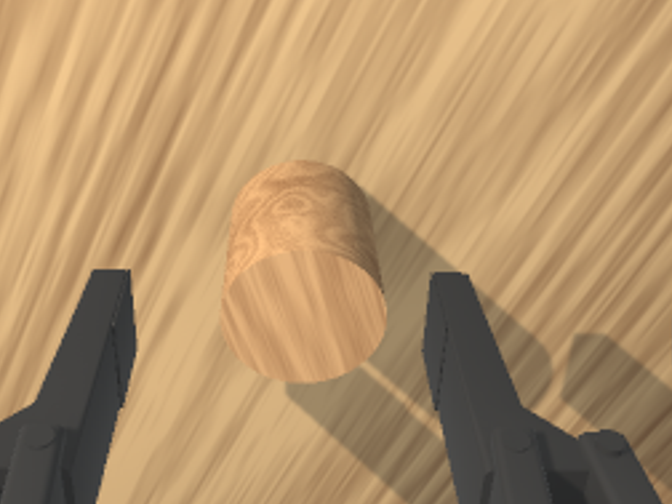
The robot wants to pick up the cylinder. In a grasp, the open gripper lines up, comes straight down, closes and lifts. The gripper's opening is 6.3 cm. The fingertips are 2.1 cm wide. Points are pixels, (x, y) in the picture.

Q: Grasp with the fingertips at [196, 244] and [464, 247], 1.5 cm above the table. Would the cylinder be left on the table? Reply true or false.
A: false
